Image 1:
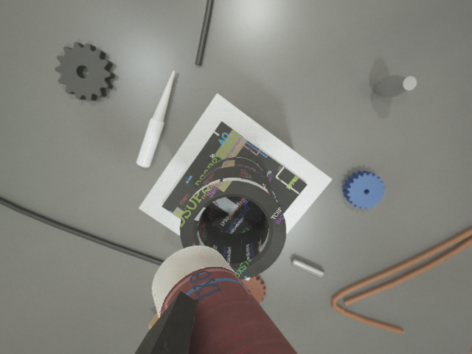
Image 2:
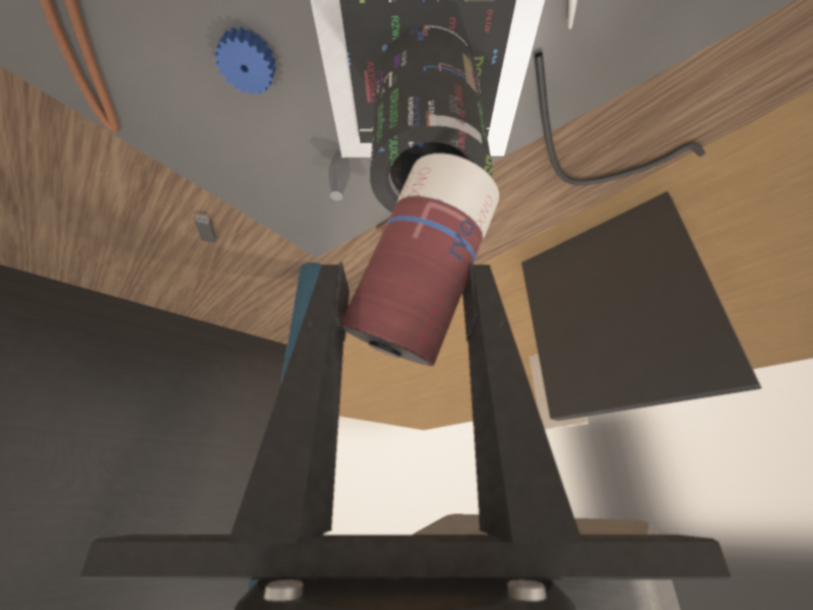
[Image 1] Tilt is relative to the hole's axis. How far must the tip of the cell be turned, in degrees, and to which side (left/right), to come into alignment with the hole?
26 degrees, right

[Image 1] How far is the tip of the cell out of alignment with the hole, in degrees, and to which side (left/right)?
26 degrees, left

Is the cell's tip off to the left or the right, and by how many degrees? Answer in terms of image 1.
The left, 26°

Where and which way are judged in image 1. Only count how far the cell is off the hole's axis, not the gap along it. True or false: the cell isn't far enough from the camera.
False

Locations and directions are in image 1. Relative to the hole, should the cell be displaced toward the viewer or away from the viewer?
Toward the viewer

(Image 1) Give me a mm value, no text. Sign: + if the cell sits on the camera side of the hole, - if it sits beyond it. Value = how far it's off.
-11

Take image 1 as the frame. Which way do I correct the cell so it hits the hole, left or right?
right

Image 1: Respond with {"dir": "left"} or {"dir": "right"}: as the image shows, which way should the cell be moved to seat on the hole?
{"dir": "right"}
